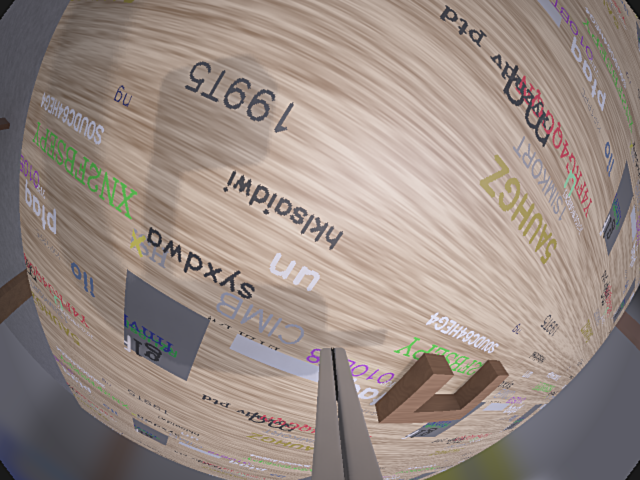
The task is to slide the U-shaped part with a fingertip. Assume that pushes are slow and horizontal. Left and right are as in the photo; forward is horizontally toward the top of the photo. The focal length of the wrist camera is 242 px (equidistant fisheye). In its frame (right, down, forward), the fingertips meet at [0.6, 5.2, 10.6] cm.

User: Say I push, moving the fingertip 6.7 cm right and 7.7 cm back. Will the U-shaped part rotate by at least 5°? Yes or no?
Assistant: Yes

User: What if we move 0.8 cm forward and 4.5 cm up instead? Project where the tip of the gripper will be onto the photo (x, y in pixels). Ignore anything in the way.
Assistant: [341, 430]

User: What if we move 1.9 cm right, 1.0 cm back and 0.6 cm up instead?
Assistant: [371, 369]
